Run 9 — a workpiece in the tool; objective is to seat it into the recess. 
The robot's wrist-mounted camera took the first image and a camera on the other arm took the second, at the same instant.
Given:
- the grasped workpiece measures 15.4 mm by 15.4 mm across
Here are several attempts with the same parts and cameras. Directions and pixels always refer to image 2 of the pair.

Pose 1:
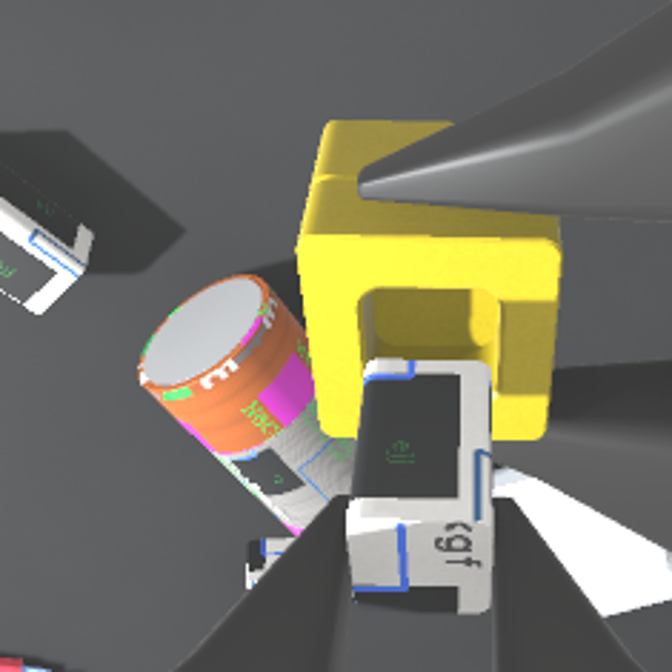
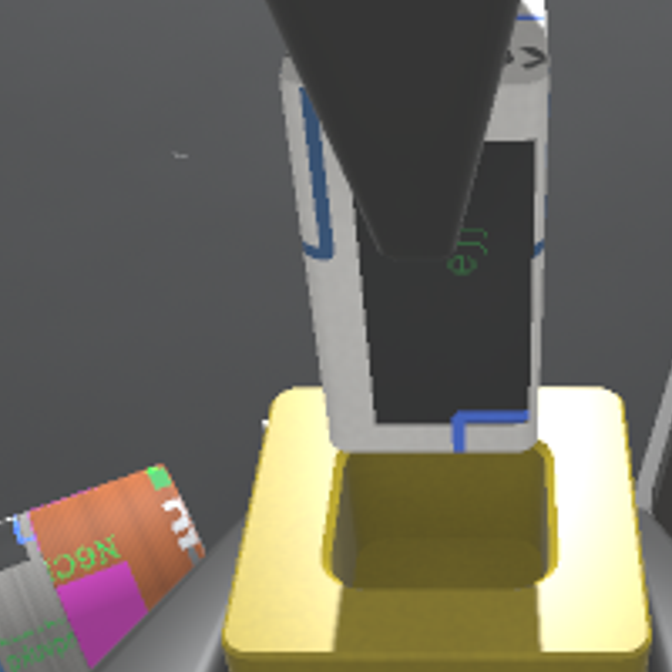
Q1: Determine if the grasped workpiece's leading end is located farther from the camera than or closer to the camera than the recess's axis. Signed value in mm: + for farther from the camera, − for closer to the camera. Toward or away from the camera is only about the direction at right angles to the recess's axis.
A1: 0
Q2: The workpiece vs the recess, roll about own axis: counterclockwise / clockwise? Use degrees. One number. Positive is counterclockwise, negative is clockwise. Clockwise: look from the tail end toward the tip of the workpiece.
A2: 0

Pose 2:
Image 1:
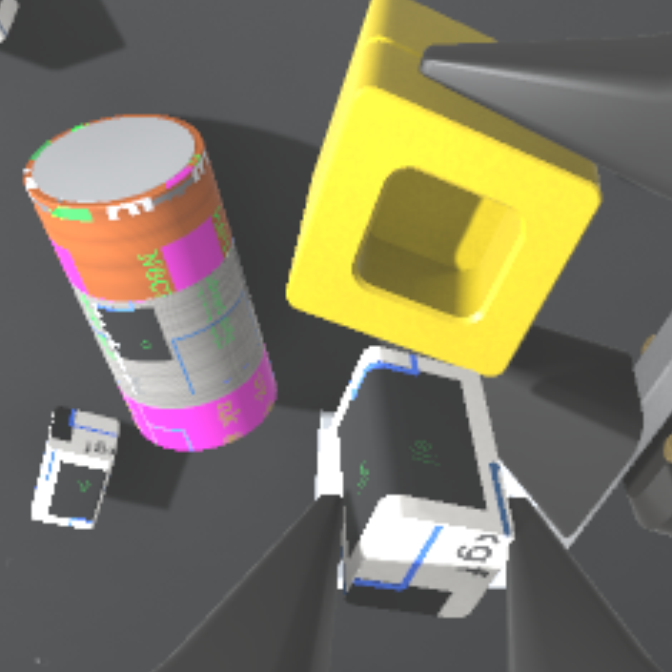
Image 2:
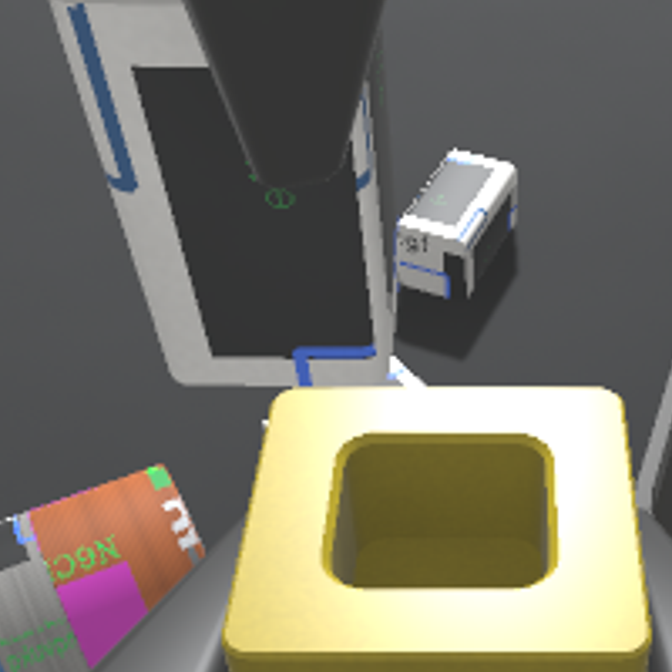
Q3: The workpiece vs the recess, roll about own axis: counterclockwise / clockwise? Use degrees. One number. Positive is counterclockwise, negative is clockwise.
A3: 0
